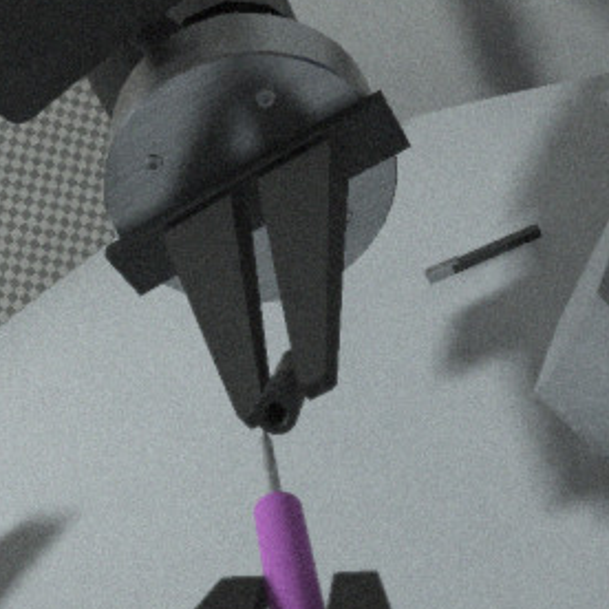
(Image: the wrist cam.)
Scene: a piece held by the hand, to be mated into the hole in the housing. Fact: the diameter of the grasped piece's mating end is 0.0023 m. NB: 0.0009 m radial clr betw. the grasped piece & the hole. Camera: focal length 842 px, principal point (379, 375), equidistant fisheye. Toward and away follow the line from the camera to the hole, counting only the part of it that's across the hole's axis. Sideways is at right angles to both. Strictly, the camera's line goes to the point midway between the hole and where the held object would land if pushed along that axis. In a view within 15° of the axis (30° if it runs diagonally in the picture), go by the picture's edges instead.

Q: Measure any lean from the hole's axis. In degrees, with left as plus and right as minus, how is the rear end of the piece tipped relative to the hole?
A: -19°

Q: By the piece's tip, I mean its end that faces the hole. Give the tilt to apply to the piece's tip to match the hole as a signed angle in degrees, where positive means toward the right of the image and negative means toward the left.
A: +19°

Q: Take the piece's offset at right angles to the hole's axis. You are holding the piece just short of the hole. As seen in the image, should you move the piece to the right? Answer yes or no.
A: Yes

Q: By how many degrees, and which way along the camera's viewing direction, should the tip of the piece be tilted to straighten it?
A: 7° away from the camera

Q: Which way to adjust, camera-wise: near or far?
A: Near.

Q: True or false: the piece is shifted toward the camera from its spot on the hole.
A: False
